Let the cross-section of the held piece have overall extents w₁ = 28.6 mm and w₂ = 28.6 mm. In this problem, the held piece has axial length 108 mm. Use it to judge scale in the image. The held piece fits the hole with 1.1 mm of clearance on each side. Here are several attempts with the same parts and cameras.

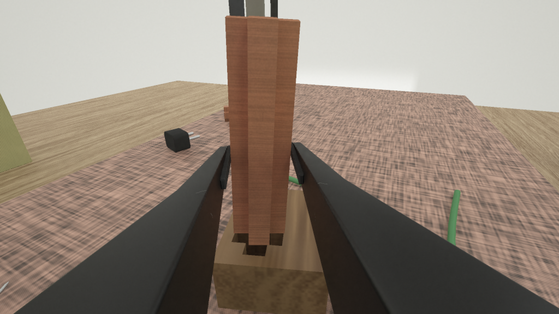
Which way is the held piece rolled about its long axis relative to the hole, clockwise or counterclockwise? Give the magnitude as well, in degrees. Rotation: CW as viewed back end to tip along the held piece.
counterclockwise, 9°
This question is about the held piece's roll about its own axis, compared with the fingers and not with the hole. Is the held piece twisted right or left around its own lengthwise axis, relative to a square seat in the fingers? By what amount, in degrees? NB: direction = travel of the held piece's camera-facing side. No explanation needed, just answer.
left, 2°
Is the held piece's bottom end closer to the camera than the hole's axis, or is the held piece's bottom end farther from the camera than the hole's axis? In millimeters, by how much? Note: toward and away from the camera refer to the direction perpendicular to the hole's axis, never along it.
closer, 6.1 mm
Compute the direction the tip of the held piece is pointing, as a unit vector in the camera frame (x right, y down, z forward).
[-0.05, 0.90, 0.44]

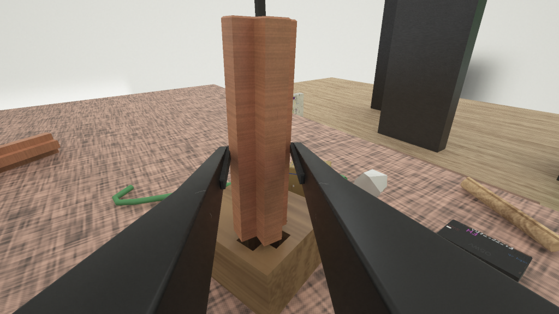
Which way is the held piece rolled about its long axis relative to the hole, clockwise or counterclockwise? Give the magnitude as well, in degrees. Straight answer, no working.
clockwise, 20°
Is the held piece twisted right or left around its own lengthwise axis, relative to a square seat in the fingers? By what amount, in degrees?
right, 27°
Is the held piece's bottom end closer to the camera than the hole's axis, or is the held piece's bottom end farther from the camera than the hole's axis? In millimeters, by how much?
closer, 1.5 mm
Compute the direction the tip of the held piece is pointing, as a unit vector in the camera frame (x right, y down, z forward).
[-0.03, 0.90, 0.43]

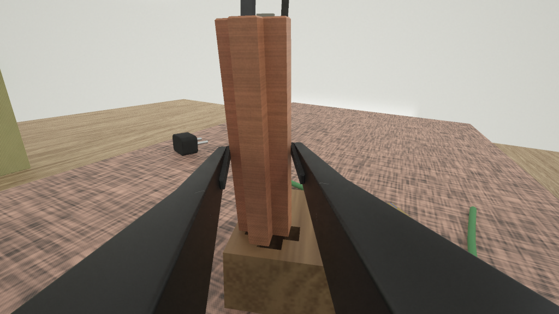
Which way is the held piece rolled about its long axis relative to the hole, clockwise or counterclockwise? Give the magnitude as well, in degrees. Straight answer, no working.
clockwise, 4°
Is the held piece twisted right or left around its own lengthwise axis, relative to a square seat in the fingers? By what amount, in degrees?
left, 17°
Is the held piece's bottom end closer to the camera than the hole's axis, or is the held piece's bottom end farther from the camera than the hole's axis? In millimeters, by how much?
closer, 0.2 mm
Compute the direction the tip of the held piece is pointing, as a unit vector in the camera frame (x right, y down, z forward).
[0.02, 0.90, 0.43]

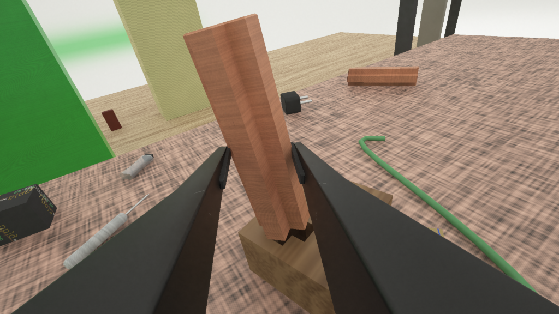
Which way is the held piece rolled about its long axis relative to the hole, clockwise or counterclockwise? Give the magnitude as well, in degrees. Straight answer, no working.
counterclockwise, 19°
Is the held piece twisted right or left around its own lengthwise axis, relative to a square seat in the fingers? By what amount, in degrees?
left, 25°
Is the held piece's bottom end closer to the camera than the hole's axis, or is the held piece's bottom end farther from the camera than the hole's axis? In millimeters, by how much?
closer, 2.8 mm
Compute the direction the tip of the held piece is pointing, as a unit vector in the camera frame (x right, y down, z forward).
[0.25, 0.83, 0.49]

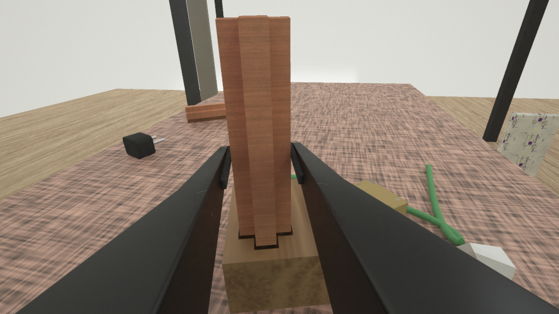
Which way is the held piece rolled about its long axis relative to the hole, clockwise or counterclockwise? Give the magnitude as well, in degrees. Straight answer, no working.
0°
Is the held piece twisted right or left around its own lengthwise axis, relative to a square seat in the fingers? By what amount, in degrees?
0°
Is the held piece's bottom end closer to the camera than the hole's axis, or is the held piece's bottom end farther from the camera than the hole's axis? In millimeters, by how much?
0.0 mm
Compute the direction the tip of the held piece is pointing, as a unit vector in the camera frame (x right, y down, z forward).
[0.02, 0.90, 0.43]

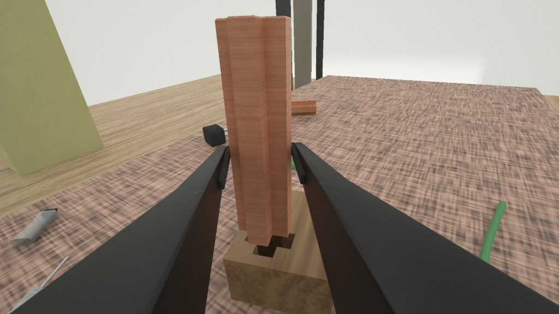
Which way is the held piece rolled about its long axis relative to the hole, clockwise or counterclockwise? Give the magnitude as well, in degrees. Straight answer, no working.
counterclockwise, 2°
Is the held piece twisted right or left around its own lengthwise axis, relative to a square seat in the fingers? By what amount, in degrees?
left, 19°
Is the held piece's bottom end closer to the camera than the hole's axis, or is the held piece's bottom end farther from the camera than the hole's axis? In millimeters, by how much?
closer, 11.0 mm
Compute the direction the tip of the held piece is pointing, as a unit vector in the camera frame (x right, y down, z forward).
[0.02, 0.90, 0.43]

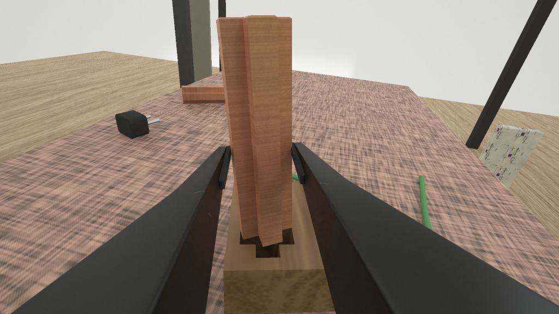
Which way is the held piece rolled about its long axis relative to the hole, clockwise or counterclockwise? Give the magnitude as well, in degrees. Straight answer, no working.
counterclockwise, 13°
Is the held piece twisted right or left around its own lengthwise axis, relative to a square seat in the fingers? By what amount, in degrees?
right, 13°
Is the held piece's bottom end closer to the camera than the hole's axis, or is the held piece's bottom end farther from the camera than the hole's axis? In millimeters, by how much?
farther, 2.0 mm
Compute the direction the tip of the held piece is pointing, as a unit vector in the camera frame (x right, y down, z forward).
[0.02, 0.90, 0.43]

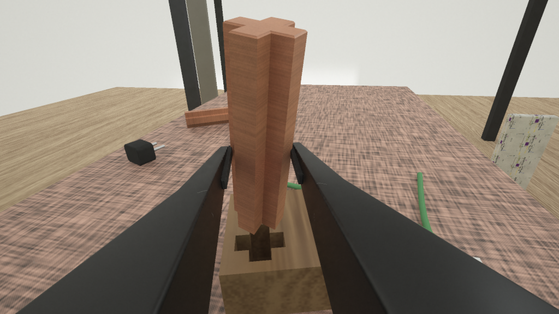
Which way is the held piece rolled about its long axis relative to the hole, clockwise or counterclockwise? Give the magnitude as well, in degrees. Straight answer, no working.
clockwise, 32°
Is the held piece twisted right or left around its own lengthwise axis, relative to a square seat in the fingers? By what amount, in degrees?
left, 32°
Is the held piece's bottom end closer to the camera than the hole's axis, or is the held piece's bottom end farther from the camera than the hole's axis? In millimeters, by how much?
farther, 7.2 mm
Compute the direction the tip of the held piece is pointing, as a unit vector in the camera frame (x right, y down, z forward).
[-0.07, 0.77, 0.64]
